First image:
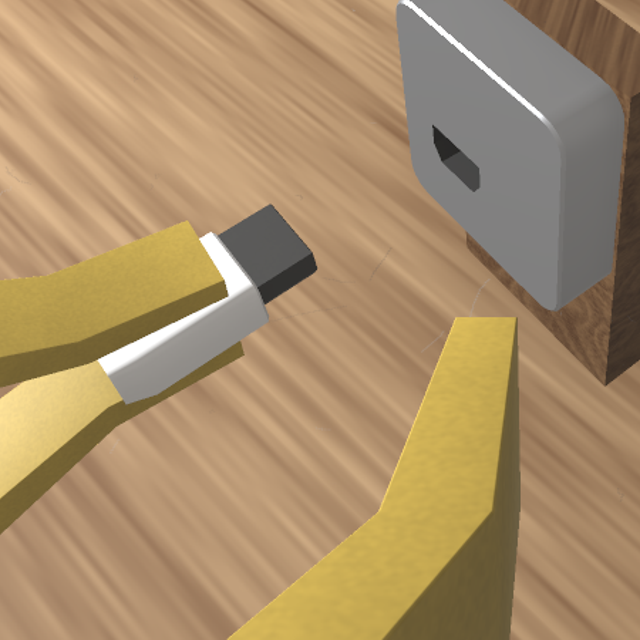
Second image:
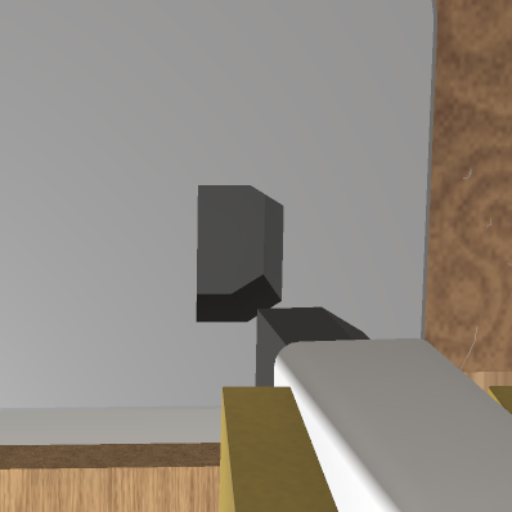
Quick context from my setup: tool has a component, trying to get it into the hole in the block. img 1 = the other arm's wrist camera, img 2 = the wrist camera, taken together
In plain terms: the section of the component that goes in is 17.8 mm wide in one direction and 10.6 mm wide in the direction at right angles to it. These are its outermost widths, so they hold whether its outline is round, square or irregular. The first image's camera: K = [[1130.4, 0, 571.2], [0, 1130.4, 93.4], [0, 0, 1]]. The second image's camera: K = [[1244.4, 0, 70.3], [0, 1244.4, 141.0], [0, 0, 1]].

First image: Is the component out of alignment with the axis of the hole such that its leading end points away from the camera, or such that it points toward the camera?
toward

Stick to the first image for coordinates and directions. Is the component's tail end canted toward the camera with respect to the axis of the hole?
no

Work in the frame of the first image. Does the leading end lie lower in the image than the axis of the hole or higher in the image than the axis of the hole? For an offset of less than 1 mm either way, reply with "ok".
higher

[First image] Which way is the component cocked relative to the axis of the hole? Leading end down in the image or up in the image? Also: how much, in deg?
up, 2 degrees

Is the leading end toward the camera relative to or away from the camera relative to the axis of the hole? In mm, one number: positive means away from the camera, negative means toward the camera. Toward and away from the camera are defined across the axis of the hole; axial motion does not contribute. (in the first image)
2.3

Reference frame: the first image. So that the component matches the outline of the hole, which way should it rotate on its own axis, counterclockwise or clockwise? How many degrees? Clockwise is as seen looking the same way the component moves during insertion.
0 degrees
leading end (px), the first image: (296, 241)
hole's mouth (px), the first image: (456, 161)
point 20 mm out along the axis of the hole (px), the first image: (387, 202)
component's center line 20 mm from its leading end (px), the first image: (216, 291)
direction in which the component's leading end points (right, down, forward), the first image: [0.76, -0.49, 0.43]
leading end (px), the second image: (307, 393)
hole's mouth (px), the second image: (239, 254)
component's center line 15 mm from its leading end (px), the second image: (355, 456)
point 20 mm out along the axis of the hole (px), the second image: (267, 296)
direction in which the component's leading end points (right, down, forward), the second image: [-0.09, -0.16, 0.98]
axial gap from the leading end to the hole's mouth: 41.9 mm
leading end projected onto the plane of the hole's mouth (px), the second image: (240, 281)
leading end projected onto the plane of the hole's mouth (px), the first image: (447, 153)
